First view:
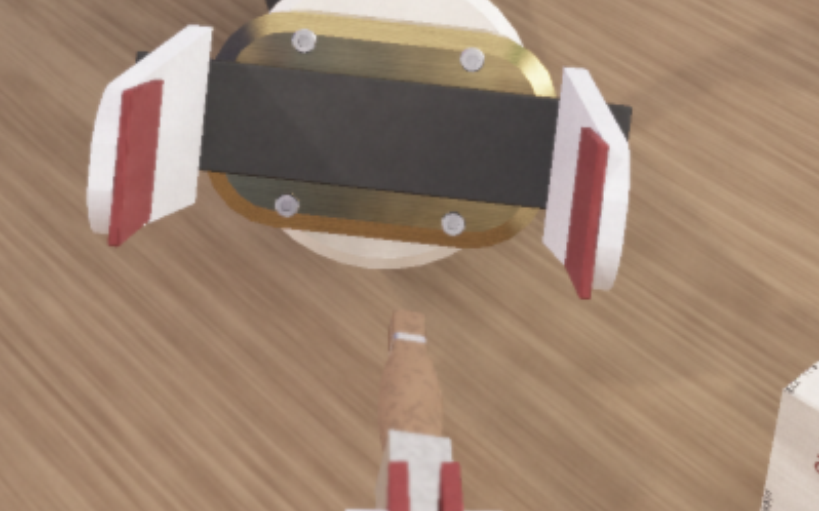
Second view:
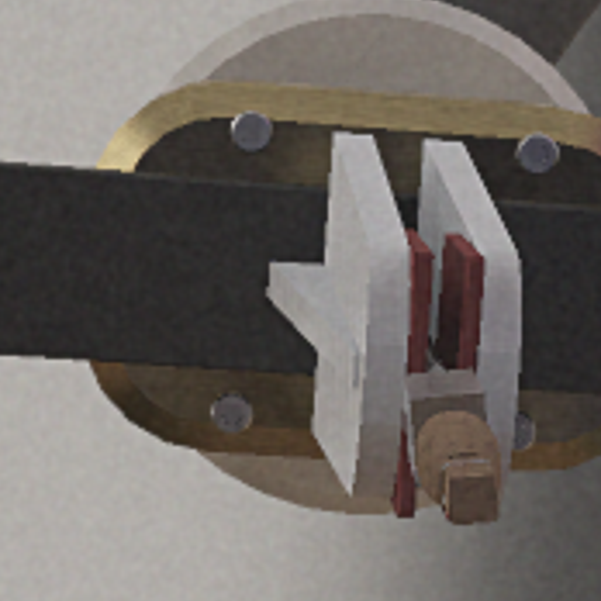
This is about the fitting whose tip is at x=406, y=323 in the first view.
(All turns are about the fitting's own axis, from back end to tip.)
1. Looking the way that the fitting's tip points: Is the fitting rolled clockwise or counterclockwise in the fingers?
Clockwise
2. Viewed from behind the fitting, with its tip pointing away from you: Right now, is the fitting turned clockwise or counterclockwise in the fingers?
Clockwise
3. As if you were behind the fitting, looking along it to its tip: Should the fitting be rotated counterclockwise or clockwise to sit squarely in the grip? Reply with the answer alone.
Counterclockwise
